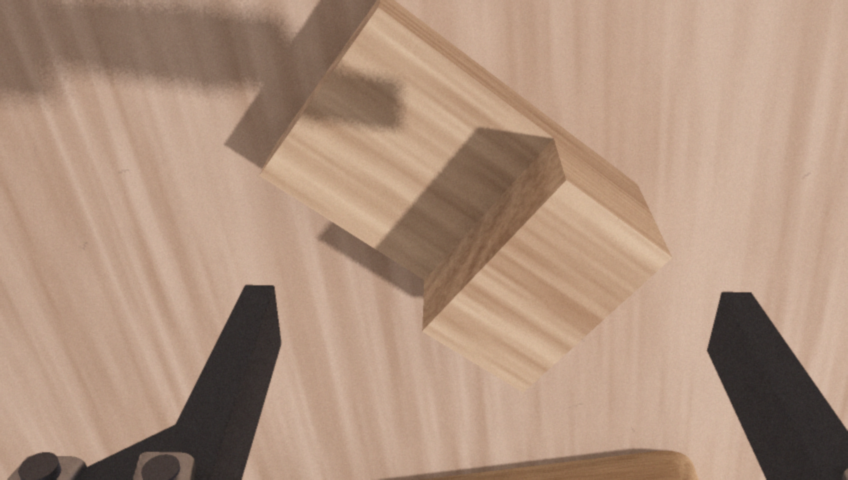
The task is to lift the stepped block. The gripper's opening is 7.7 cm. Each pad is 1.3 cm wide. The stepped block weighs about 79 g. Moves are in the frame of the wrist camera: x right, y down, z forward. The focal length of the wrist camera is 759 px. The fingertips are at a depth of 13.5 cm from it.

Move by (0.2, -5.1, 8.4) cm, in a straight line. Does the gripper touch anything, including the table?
Yes.

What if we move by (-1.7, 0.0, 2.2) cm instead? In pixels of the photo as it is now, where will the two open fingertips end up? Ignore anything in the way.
(215, 305) and (588, 310)

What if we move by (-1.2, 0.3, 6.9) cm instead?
(283, 302) and (571, 307)

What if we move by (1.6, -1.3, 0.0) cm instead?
(366, 241) and (802, 246)

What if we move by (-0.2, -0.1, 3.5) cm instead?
(298, 297) and (643, 302)

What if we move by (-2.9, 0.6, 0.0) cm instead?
(117, 350) and (551, 357)

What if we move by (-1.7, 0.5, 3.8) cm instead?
(234, 319) and (573, 324)
